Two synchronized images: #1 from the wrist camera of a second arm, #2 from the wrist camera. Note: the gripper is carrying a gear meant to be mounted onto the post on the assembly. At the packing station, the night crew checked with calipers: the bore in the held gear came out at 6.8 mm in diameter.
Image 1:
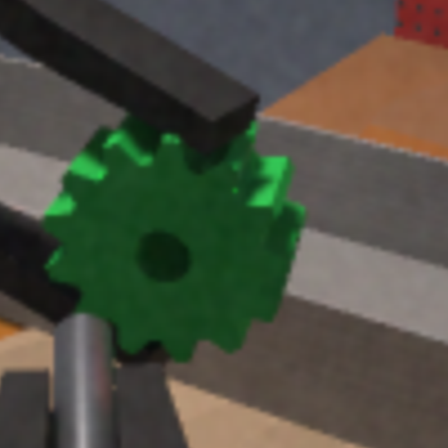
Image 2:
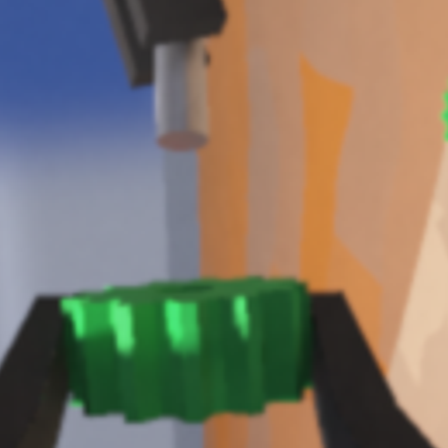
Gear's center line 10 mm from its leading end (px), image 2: (191, 372)
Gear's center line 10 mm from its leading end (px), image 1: (183, 216)
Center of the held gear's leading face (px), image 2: (185, 289)

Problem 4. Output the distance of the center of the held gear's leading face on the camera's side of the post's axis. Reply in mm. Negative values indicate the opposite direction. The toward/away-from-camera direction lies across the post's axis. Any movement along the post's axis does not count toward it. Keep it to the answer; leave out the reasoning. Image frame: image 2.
-9.3

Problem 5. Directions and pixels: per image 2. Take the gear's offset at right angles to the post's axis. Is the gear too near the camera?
No
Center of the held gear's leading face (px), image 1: (162, 257)
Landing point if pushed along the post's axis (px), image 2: (182, 171)

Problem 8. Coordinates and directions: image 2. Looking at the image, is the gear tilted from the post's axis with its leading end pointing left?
Yes

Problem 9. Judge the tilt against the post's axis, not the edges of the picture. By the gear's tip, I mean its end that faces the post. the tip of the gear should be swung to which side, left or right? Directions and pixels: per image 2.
right
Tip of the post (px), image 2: (182, 141)
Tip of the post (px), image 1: (82, 337)
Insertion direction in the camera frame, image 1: [-0.01, 0.57, -0.82]
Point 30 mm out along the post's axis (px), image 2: (188, 406)
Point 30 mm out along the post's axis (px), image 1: (78, 177)
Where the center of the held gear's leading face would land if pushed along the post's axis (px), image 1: (172, 344)

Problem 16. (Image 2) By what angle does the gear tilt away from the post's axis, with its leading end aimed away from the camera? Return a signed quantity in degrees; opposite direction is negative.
-20

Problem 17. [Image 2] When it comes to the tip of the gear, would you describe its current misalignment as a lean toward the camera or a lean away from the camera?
Toward
